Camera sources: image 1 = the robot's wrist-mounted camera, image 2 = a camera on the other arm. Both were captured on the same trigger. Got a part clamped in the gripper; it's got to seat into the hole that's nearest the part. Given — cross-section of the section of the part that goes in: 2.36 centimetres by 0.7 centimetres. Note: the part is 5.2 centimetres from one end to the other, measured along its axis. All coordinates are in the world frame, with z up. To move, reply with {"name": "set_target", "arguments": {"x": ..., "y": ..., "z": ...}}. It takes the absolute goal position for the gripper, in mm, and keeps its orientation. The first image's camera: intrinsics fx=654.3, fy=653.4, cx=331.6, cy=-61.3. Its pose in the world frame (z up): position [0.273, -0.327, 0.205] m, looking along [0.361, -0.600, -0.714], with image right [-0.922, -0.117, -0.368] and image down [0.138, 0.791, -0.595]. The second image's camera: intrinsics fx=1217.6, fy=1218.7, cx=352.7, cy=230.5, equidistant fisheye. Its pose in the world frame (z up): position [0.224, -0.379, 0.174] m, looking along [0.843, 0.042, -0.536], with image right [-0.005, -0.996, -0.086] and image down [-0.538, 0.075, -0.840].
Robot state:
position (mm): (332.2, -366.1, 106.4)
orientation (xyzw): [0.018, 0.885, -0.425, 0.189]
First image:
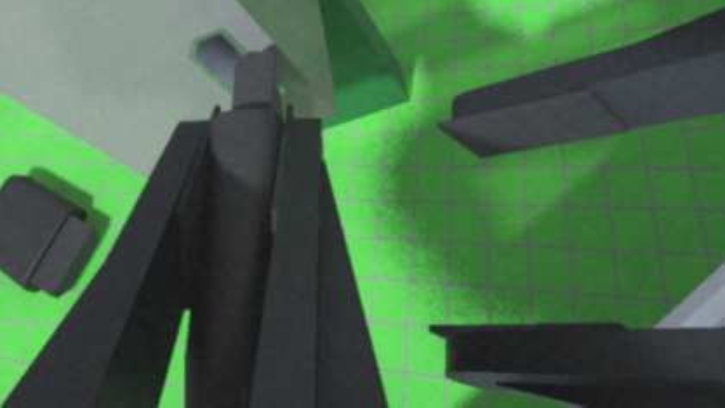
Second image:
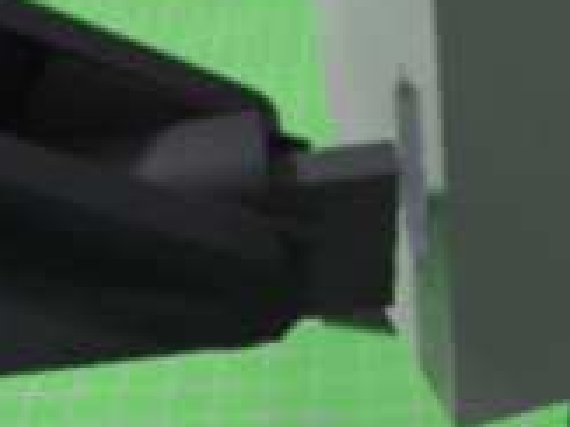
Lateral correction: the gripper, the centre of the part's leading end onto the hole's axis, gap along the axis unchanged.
{"name": "set_target", "arguments": {"x": 336.5, "y": -364.8, "z": 107.9}}
